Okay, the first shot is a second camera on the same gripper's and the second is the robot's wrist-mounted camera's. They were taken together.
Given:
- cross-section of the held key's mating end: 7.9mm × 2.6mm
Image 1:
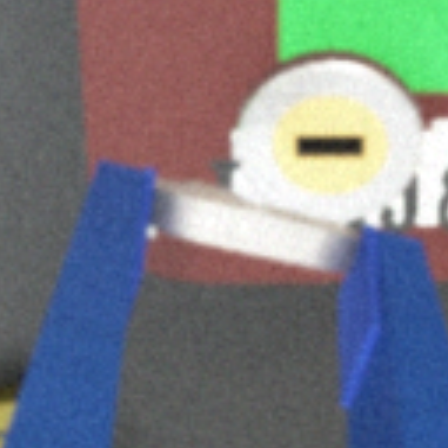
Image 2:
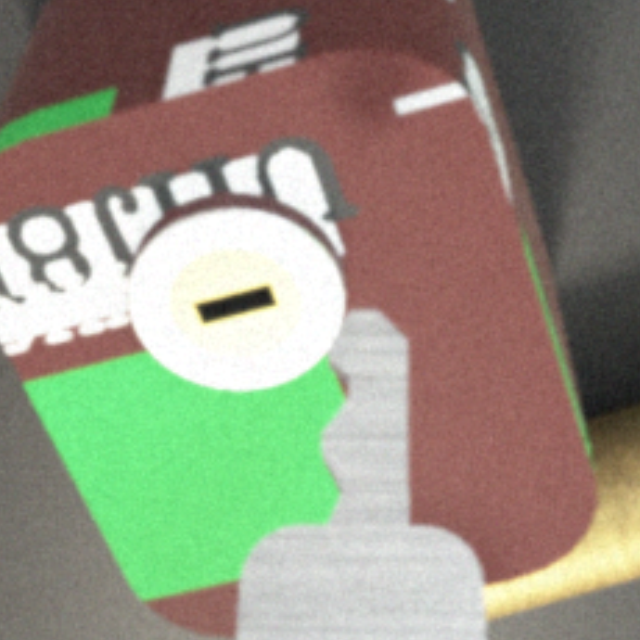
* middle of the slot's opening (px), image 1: [330, 146]
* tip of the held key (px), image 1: [209, 196]
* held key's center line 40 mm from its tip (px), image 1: [259, 234]
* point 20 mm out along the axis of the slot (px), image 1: [331, 245]
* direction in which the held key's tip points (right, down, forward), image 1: [-0.20, -0.02, 0.98]
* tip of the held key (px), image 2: [364, 315]
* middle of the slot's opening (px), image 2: [235, 304]
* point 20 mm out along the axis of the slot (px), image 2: [220, 437]
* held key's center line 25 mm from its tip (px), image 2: [361, 588]
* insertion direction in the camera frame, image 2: [0.02, -0.49, 0.87]
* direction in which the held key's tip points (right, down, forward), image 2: [0.03, -0.86, 0.51]
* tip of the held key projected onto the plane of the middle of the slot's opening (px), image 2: [363, 261]
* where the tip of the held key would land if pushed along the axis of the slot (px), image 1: [213, 154]
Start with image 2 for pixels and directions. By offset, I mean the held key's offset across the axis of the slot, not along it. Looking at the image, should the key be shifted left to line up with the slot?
Yes
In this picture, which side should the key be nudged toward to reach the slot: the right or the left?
It should be nudged toward the left.
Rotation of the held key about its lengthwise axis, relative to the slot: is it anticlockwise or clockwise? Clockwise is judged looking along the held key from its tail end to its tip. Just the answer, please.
clockwise
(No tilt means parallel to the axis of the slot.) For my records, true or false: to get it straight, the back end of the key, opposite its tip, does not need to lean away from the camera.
True
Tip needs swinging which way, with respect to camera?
Away from the camera.
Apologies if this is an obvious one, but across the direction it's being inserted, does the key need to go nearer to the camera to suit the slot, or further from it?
further
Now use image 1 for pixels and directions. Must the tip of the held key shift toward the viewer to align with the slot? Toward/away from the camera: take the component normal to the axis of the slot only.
yes
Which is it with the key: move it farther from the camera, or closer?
Move it closer to the camera, 2 mm.
